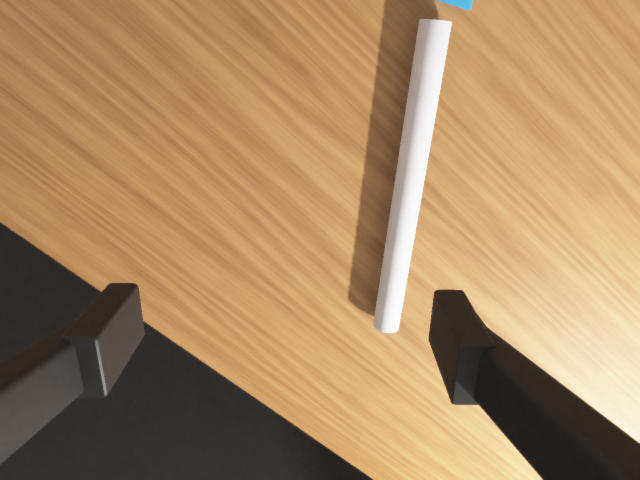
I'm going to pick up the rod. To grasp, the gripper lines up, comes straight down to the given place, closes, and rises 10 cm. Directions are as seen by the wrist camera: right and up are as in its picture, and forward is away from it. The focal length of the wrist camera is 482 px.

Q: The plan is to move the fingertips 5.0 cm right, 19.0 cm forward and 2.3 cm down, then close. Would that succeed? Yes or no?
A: Yes

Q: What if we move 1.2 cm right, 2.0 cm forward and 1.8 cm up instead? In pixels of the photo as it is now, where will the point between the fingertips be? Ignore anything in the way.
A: (323, 256)

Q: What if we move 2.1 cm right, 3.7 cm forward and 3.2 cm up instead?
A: (346, 218)

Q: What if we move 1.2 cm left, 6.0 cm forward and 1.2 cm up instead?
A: (269, 265)
